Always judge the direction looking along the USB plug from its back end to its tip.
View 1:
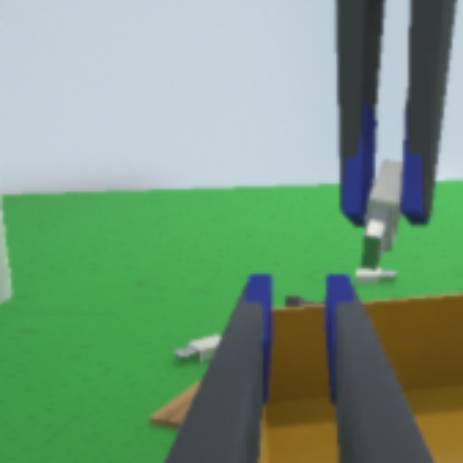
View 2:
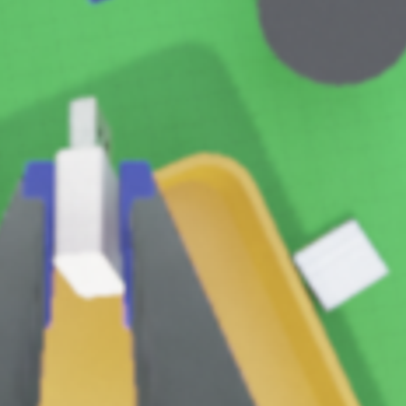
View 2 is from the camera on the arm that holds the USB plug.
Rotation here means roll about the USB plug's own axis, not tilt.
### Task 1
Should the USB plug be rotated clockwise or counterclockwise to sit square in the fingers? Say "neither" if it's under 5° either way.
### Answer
Clockwise
